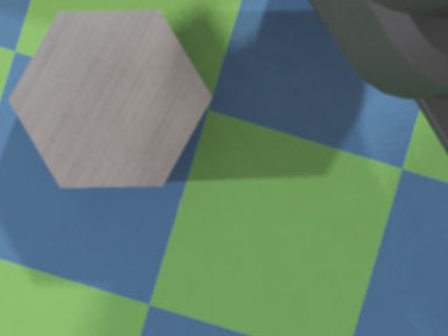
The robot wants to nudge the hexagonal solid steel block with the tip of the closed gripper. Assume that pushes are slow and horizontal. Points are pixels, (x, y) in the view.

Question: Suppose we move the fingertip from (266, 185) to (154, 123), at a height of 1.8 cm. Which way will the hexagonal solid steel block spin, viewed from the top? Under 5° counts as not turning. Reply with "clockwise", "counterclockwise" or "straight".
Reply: straight

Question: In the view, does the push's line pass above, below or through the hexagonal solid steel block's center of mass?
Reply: Through it

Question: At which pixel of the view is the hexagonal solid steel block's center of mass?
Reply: (112, 100)
